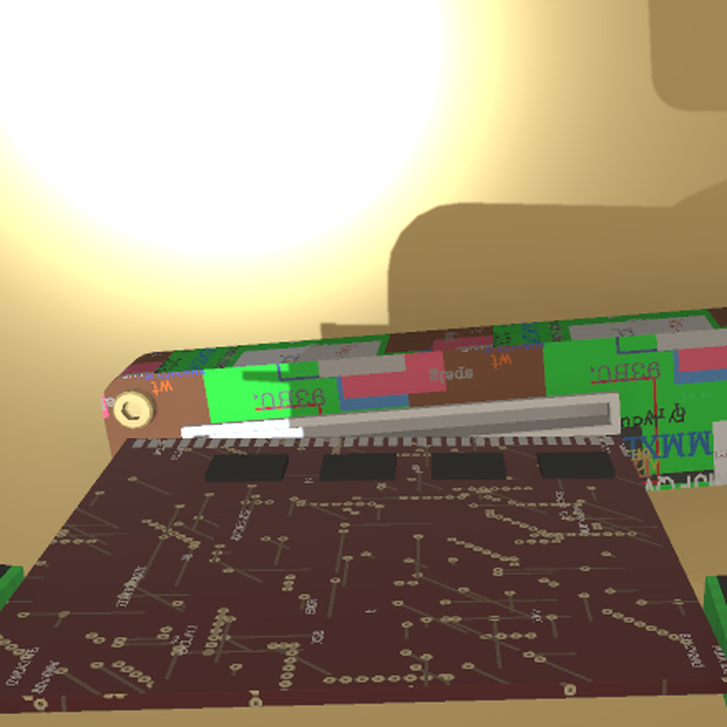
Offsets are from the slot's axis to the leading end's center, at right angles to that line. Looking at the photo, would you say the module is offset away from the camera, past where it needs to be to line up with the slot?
No
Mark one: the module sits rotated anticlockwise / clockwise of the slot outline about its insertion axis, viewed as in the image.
clockwise
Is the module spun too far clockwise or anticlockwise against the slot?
clockwise
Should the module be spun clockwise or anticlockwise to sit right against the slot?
anticlockwise
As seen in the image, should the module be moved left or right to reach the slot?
Right
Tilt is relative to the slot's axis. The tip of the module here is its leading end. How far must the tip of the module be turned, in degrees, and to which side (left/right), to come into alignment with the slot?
2.8 degrees, right
